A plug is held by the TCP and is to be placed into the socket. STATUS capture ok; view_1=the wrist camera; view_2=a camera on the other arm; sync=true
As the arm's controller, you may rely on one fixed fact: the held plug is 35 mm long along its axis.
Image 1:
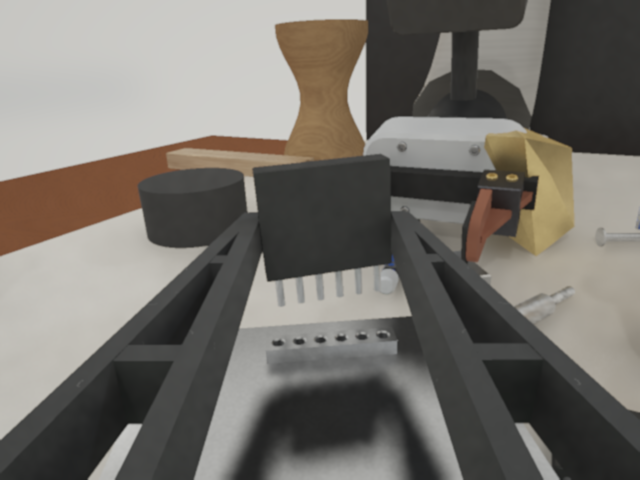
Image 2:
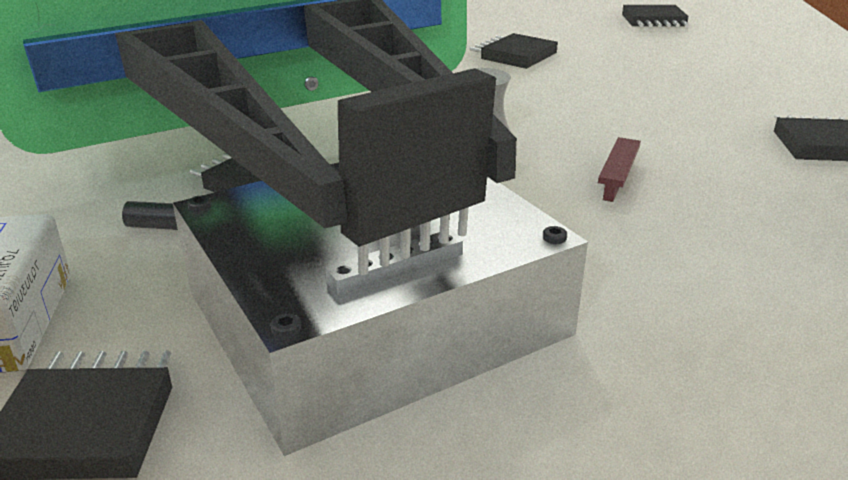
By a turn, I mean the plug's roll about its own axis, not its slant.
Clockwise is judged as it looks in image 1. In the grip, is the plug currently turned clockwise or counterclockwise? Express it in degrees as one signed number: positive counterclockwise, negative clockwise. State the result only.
12

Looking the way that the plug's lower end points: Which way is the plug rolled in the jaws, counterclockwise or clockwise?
counterclockwise
